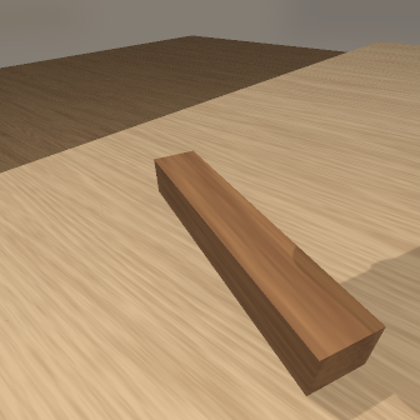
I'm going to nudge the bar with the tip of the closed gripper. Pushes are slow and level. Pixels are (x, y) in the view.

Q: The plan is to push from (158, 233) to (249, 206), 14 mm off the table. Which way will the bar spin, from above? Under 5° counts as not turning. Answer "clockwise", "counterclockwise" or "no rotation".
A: clockwise
